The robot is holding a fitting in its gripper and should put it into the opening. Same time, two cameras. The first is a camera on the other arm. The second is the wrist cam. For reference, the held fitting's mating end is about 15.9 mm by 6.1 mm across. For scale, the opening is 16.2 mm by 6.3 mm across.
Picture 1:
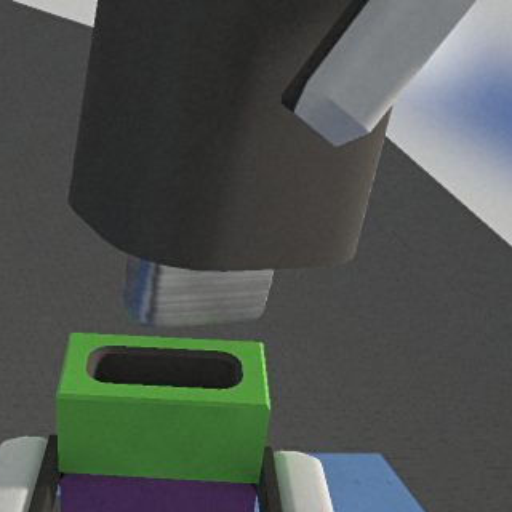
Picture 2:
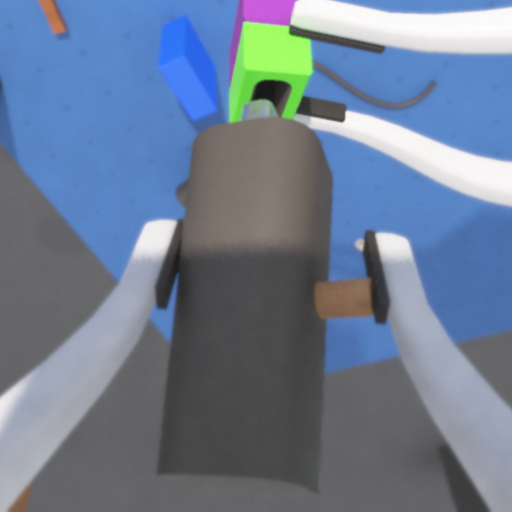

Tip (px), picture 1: [192, 312]
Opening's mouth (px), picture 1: [164, 366]
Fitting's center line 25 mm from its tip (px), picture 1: [243, 61]
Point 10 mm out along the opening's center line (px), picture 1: [168, 287]
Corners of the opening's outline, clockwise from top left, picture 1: [95, 347], [235, 354], [237, 386], [89, 378]
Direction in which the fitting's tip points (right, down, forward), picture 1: [-0.14, 0.83, 0.54]
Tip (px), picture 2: [267, 126]
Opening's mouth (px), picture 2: [267, 106]
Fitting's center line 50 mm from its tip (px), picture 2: [247, 383]
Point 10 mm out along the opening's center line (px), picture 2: [268, 148]
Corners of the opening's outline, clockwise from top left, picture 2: [258, 80], [290, 83], [274, 128], [246, 126]
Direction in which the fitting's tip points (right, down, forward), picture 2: [0.07, -0.85, 0.52]
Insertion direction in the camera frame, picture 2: [-0.01, -0.92, 0.40]
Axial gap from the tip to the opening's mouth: 7 mm
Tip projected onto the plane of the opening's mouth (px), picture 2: [266, 98]
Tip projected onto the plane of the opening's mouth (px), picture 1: [188, 364]
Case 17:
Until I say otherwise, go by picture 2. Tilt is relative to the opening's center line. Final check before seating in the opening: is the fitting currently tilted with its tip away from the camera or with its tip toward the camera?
It is tilted with its tip 8° away from the camera.
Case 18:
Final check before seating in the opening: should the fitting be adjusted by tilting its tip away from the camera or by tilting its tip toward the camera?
It should be adjusted by tilting its tip 8° toward the camera.
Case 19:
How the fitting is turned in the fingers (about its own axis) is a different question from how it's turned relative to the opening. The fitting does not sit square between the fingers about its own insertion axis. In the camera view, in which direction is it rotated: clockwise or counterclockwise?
Counterclockwise
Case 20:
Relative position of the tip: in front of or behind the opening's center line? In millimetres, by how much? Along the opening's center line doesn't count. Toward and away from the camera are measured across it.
In front, 3 mm
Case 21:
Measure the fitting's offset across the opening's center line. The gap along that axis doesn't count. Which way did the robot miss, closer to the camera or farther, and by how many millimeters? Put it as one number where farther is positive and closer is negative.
-3 mm
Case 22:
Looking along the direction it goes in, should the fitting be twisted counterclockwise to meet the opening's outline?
No.
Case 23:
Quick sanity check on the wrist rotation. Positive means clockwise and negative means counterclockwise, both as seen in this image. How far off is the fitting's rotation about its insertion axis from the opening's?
-28°
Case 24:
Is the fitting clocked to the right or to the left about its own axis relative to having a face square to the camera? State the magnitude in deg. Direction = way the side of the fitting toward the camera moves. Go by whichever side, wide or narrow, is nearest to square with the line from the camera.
Left, 20 degrees
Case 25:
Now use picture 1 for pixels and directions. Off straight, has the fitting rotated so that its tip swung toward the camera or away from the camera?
Toward the camera
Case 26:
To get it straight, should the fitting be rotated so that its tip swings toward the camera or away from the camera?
Away from the camera
